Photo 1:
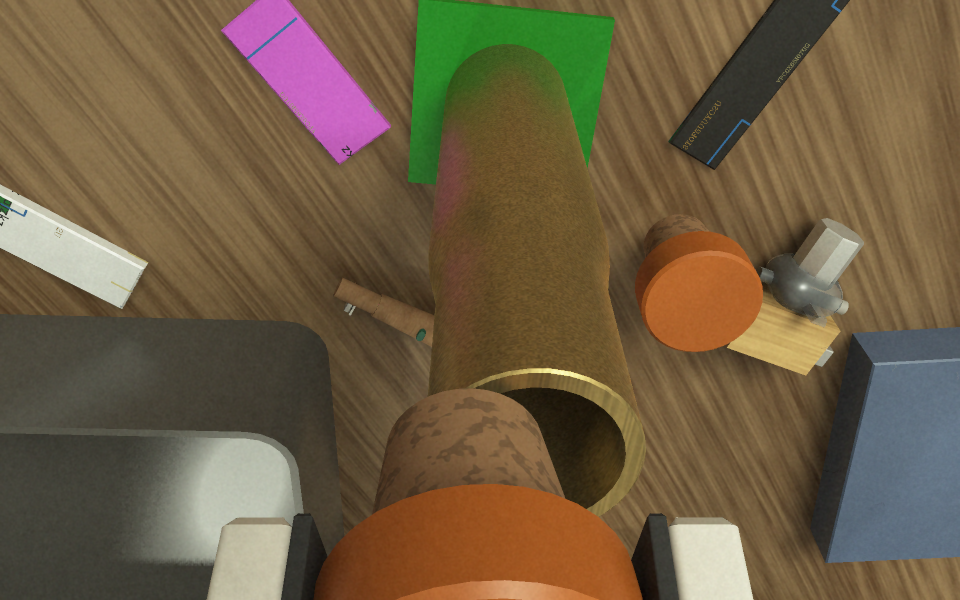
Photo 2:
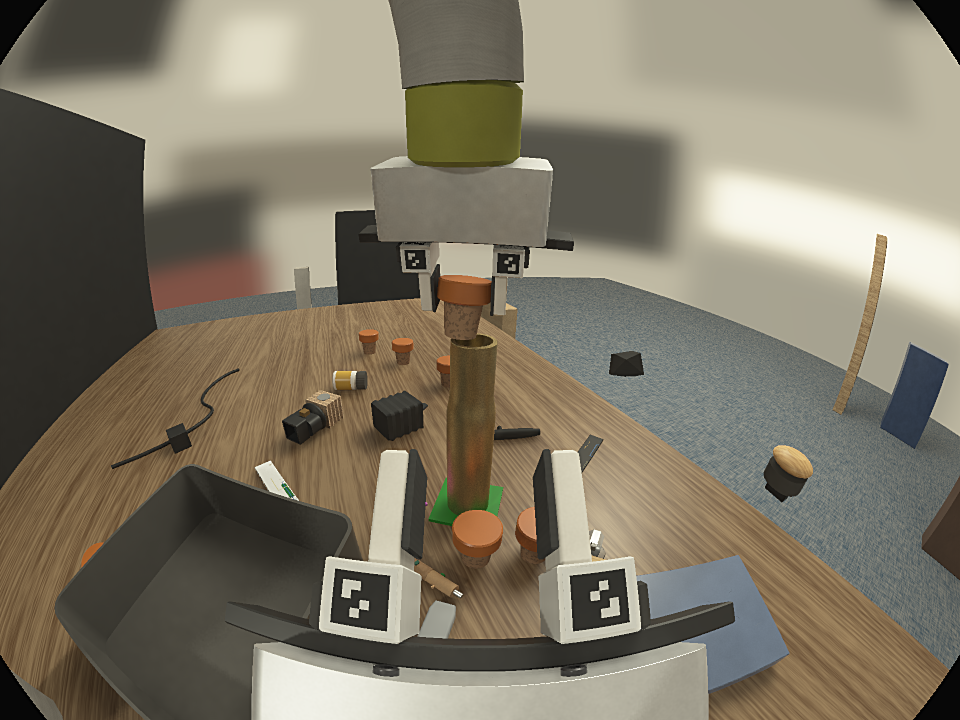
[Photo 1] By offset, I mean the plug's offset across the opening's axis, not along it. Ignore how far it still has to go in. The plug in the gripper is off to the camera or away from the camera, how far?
To the camera, 3 mm.
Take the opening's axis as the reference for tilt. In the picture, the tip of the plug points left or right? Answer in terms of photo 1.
left
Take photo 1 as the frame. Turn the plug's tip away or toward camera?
toward
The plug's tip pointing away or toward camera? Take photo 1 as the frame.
away
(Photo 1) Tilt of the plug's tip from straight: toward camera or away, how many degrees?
Away, 2°
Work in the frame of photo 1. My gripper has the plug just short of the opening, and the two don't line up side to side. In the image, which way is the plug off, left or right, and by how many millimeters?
Left, 9 mm
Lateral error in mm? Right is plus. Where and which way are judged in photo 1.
-9 mm
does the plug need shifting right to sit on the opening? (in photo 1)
yes
